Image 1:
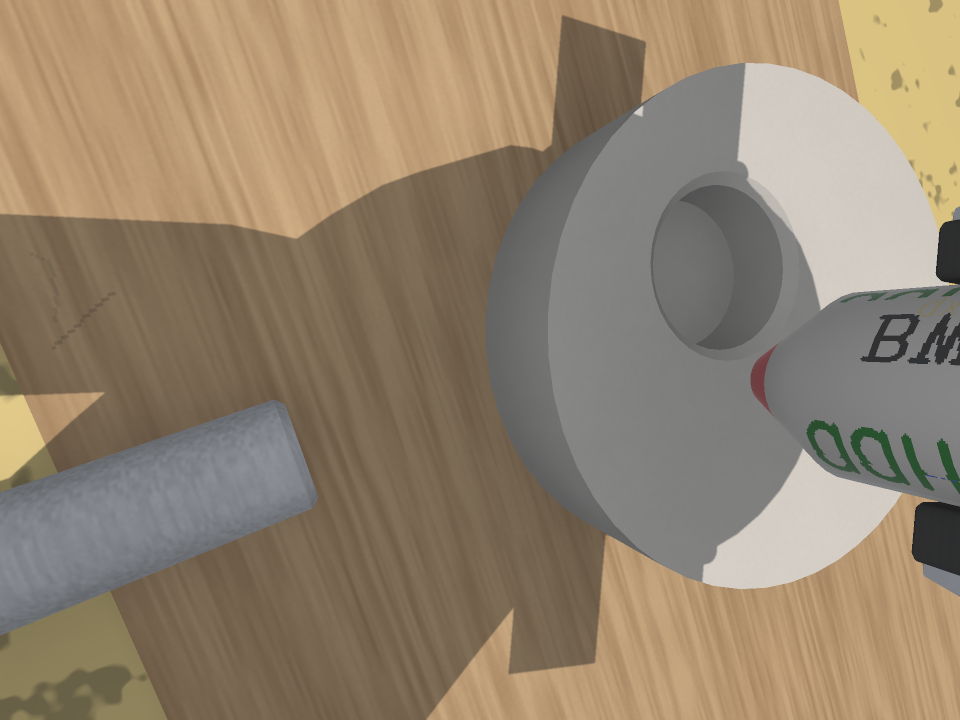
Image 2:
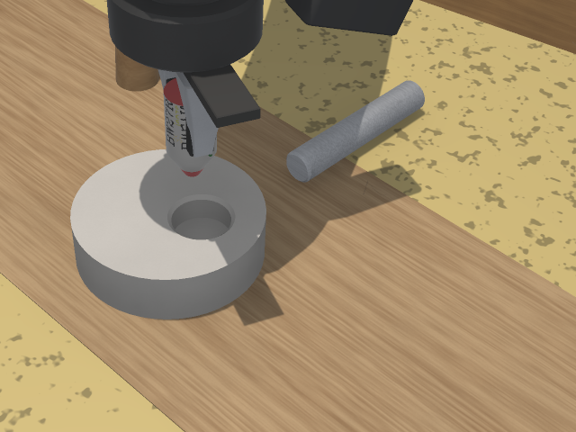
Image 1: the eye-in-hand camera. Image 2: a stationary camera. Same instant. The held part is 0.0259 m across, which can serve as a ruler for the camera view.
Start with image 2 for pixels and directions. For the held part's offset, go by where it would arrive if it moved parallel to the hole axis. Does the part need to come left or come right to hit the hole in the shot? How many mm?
Right, 4.3 mm
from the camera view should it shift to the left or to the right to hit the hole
to the right
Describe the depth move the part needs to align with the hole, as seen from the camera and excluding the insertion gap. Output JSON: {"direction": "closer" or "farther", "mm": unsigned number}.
{"direction": "closer", "mm": 19.7}
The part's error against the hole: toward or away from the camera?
Away
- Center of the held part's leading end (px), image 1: (770, 378)
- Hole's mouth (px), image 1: (729, 266)
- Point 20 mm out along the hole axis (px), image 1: (826, 252)
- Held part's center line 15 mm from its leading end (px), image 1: (858, 385)
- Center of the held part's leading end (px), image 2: (192, 171)
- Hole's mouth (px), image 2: (201, 216)
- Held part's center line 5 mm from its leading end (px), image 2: (191, 164)
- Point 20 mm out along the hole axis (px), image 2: (200, 186)
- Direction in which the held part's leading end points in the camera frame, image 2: [-0.05, 0.74, 0.67]
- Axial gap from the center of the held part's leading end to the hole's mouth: 13.6 mm
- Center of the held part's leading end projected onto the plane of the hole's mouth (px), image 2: (192, 191)
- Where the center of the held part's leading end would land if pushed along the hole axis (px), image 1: (710, 374)
